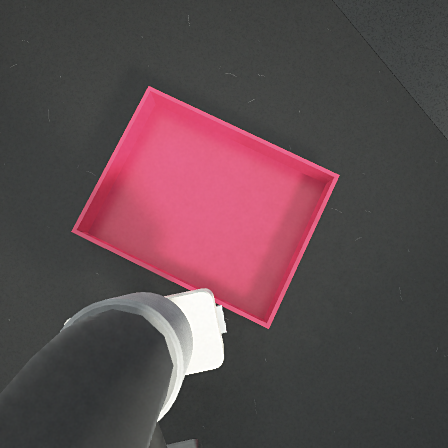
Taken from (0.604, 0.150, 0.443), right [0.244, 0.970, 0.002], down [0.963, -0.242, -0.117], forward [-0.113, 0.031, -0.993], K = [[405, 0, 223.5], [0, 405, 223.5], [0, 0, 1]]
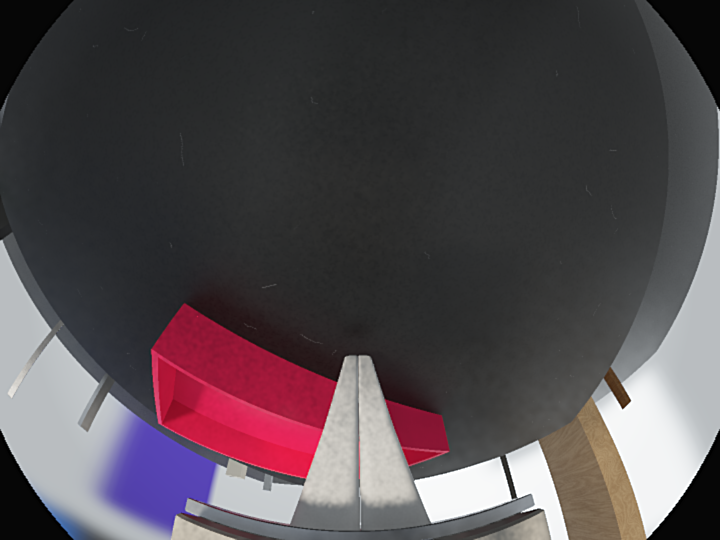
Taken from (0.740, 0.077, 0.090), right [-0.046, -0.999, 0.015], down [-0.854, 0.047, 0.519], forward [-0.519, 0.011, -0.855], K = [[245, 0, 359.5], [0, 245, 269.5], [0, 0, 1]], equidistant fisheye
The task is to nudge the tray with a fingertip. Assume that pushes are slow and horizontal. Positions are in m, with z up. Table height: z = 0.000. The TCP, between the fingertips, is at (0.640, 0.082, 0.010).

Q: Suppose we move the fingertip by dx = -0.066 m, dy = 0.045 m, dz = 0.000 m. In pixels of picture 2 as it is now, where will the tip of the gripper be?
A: (301, 411)

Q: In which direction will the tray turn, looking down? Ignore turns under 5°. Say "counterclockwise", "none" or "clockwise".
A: none
